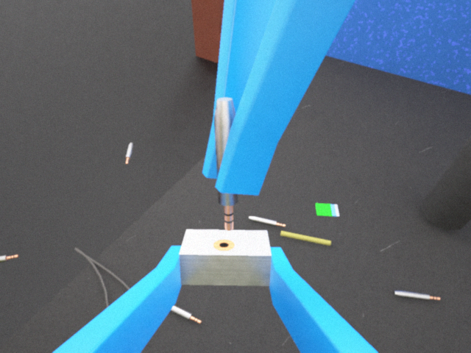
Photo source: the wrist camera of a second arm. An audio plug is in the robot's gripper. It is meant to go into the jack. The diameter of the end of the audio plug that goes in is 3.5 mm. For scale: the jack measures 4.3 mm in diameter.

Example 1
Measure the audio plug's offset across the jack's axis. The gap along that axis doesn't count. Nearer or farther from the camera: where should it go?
farther
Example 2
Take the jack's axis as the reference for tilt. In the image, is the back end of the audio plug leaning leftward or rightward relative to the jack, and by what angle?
Leftward, 2°
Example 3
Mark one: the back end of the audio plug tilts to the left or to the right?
left
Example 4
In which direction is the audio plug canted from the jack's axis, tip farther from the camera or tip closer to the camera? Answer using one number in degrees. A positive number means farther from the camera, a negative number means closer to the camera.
6
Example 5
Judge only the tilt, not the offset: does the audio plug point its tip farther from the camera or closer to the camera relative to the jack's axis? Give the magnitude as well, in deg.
farther, 6°
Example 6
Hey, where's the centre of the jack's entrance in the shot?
[223, 245]
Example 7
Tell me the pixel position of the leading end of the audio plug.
[229, 229]
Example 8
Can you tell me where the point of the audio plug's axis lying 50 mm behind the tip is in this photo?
[225, 112]
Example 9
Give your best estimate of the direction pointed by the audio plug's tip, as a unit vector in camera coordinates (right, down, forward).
[0.02, 0.89, 0.46]
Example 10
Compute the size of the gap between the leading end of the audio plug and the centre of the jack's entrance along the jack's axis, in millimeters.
10.9 mm
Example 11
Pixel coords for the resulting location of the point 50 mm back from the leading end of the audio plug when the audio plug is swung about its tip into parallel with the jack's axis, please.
[230, 108]
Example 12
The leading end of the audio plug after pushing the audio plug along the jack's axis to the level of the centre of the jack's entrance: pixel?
[229, 251]
